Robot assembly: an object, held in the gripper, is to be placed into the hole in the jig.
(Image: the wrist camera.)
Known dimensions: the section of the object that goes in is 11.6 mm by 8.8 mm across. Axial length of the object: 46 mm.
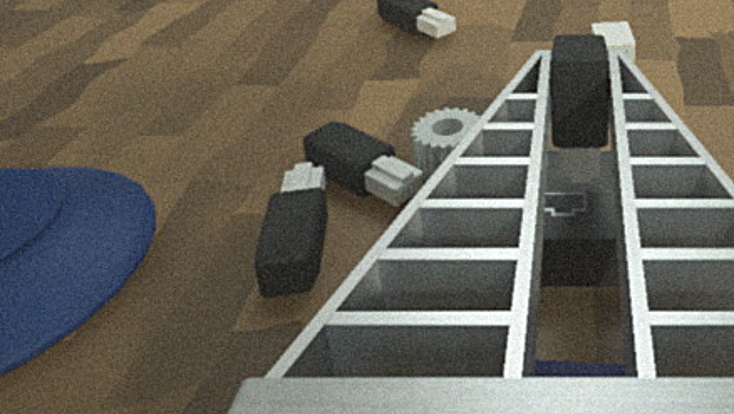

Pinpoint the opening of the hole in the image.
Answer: (563, 201)

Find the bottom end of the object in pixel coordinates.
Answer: (580, 168)

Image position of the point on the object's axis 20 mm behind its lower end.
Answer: (579, 119)

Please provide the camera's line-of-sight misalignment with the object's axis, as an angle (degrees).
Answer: 43

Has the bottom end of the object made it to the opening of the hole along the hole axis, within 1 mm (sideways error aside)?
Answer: no

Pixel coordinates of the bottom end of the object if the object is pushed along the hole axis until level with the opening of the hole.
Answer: (580, 184)

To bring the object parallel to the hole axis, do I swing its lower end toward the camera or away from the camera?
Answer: toward

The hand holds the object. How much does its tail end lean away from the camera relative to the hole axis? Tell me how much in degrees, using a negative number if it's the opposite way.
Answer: -11

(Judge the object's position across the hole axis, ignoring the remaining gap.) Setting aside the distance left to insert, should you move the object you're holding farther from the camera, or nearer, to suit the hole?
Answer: Nearer

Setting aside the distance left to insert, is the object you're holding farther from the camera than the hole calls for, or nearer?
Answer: Farther

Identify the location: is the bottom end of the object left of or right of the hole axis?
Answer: right
